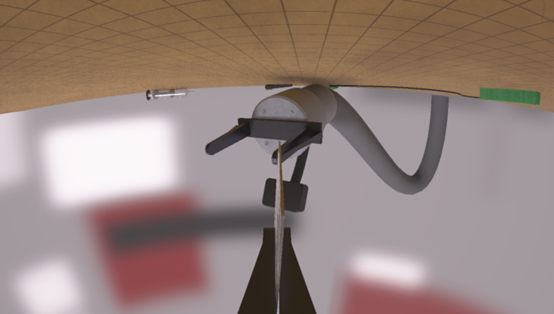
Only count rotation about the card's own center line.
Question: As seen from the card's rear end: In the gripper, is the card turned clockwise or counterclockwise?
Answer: Clockwise
